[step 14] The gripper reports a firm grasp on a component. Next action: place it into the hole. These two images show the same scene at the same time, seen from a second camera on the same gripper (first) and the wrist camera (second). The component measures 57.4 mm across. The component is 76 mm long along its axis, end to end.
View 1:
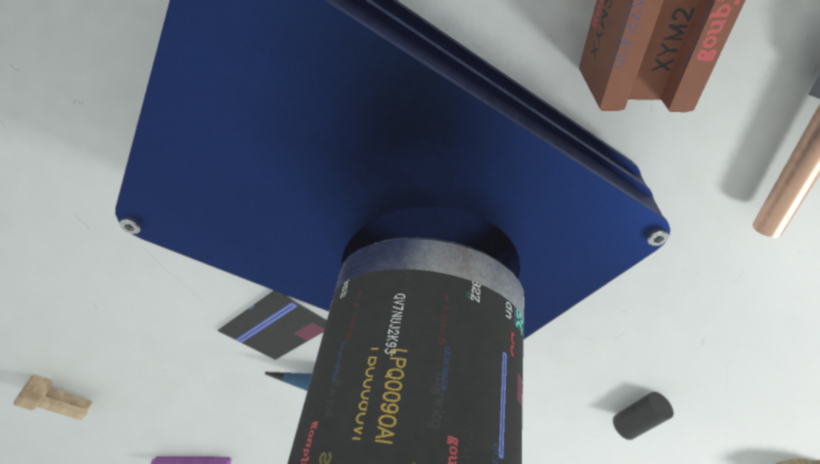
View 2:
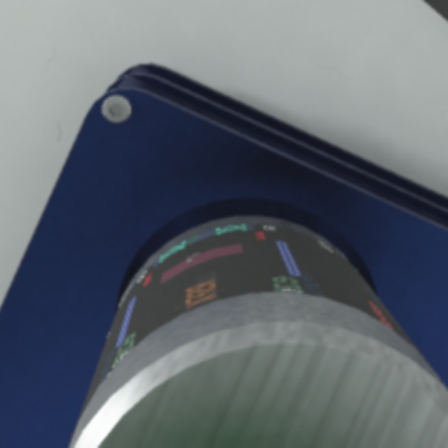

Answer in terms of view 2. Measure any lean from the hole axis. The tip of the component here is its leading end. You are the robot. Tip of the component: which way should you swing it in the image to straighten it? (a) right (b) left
a

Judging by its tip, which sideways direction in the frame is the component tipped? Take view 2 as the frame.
Left

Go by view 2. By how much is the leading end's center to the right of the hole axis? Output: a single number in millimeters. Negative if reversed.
0.2

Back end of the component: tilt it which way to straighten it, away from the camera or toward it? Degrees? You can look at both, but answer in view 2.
Away from the camera, 12°

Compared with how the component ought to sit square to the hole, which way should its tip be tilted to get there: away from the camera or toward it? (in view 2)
Toward it

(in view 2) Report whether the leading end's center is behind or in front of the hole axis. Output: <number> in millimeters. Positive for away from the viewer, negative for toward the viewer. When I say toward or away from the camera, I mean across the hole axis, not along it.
2.0

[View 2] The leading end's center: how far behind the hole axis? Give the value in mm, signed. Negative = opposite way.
2.0
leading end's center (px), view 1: (430, 286)
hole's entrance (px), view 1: (429, 274)
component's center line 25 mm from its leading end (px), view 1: (419, 362)
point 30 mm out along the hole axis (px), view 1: (429, 353)
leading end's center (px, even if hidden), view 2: (246, 349)
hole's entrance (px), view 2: (248, 323)
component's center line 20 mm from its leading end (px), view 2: (252, 386)
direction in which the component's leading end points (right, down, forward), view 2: [-0.10, 0.02, 1.00]
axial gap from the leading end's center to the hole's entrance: 7.1 mm
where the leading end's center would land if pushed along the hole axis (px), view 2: (248, 332)
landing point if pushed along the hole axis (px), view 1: (430, 270)
